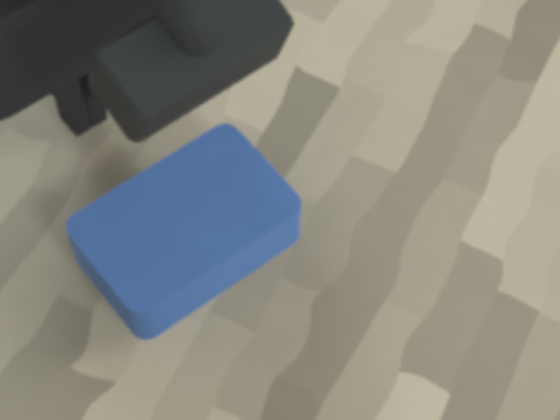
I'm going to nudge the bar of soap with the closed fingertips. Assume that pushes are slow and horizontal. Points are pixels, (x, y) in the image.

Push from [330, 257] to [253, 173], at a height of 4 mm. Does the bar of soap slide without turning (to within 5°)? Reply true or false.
false
